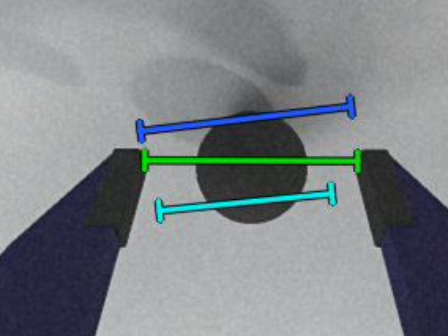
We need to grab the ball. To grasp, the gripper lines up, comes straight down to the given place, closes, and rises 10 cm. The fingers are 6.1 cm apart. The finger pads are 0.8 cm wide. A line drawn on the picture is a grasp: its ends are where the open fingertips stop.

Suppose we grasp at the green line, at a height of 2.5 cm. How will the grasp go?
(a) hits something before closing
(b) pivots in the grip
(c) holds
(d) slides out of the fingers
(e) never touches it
d
